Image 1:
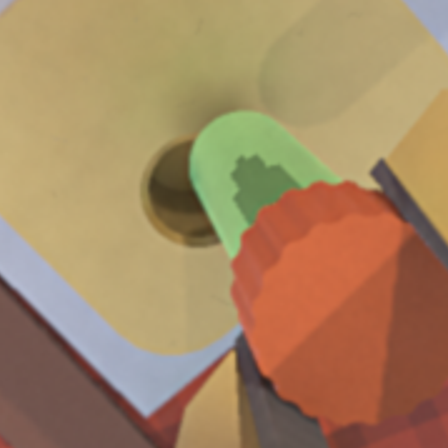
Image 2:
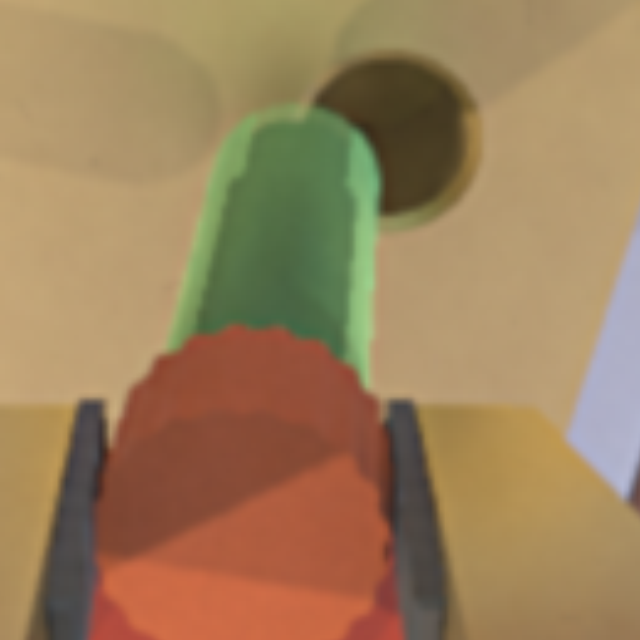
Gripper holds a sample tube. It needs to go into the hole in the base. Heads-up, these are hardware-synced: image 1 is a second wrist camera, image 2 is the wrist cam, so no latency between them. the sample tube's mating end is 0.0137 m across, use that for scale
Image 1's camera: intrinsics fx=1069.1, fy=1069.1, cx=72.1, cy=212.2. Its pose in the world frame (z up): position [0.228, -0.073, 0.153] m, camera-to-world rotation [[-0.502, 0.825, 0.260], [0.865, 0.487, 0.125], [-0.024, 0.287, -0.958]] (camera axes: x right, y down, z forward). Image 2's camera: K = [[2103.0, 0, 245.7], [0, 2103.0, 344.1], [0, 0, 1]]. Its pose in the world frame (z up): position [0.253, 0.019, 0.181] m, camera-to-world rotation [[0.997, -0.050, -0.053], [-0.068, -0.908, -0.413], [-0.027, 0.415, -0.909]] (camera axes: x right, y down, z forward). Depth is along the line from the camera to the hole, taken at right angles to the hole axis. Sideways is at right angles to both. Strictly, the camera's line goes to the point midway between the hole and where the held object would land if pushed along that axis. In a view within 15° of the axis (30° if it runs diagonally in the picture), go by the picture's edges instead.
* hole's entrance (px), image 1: [200, 191]
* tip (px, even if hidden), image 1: [241, 162]
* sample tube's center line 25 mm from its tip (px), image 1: [277, 209]
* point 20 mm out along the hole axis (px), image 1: [214, 234]
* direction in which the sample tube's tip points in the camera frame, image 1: [0.00, -0.25, 0.97]
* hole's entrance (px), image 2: [386, 142]
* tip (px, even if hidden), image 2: [295, 179]
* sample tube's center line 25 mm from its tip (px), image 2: [276, 300]
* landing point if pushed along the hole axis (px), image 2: [295, 142]
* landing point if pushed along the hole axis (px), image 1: [232, 145]

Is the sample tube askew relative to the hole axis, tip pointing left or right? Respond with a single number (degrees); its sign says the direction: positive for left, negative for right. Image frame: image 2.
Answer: -3

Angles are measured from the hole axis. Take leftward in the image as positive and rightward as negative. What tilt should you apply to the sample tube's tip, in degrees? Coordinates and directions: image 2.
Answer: 3°

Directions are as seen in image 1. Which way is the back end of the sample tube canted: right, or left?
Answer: It's canted right.

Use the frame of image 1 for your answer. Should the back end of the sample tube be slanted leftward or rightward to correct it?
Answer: It should be slanted leftward.
